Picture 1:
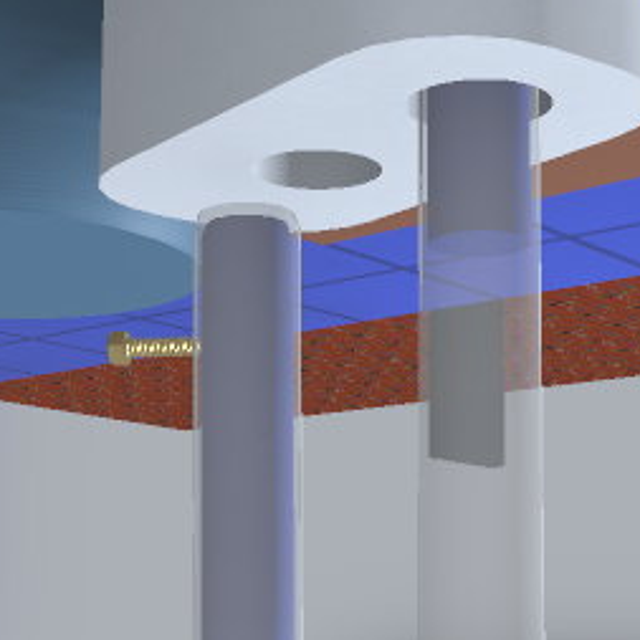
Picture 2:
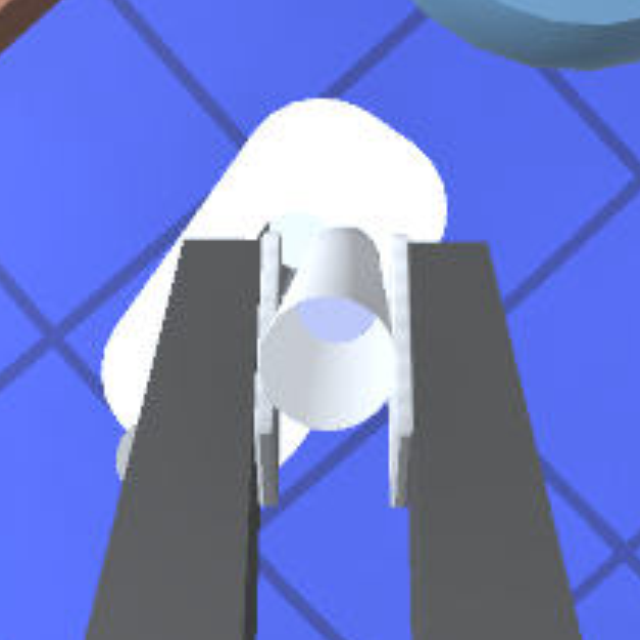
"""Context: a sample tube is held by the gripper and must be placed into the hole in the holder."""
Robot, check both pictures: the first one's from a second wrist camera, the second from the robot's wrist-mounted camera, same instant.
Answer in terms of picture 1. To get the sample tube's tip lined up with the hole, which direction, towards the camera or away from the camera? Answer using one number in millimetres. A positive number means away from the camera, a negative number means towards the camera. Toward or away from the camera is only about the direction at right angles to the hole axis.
+0.5
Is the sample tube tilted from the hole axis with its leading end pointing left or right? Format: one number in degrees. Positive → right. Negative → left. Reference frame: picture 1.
-1
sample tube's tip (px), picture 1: [247, 215]
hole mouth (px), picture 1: [317, 170]
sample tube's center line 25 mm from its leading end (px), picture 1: [247, 544]
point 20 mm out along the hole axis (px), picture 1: [314, 428]
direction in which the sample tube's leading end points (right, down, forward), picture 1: [-0.01, -0.99, 0.13]
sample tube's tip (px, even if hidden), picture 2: [343, 260]
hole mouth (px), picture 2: [297, 254]
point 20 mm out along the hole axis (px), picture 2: [292, 267]
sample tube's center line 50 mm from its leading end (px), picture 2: [337, 303]
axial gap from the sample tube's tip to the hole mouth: 3.7 mm
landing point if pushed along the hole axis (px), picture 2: [343, 258]
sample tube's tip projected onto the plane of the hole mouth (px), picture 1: [247, 167]
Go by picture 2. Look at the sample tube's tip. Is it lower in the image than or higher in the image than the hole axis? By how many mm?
lower, 0.4 mm
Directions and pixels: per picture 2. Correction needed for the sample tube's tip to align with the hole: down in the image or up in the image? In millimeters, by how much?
up, 0.4 mm
